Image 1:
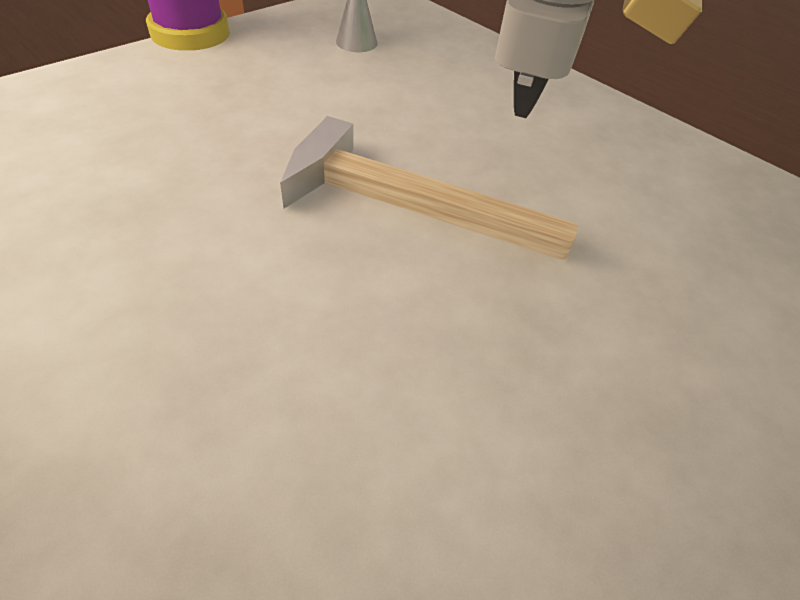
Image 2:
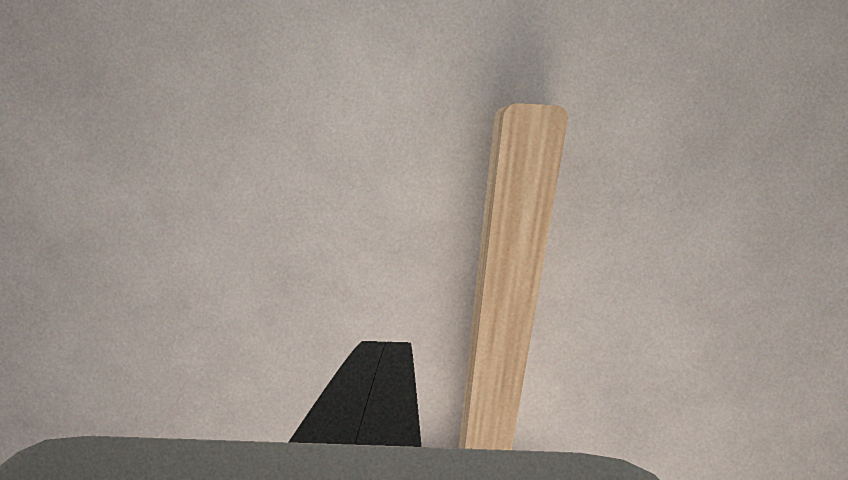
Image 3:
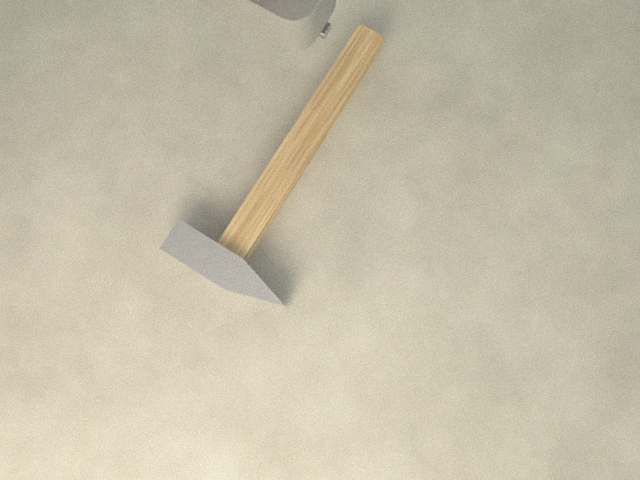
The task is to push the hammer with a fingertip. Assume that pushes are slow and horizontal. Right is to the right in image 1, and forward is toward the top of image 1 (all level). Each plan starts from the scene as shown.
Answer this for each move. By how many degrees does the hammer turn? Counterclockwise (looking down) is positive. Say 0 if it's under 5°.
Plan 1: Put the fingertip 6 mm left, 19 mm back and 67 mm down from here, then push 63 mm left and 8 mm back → -14
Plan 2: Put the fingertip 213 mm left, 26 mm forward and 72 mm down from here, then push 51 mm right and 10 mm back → 0
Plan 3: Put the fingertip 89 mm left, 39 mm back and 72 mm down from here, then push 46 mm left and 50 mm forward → 29
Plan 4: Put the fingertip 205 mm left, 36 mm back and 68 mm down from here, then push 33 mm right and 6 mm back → 19
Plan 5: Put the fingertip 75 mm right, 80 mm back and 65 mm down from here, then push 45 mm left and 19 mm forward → 0
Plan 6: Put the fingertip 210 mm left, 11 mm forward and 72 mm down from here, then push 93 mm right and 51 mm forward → -25
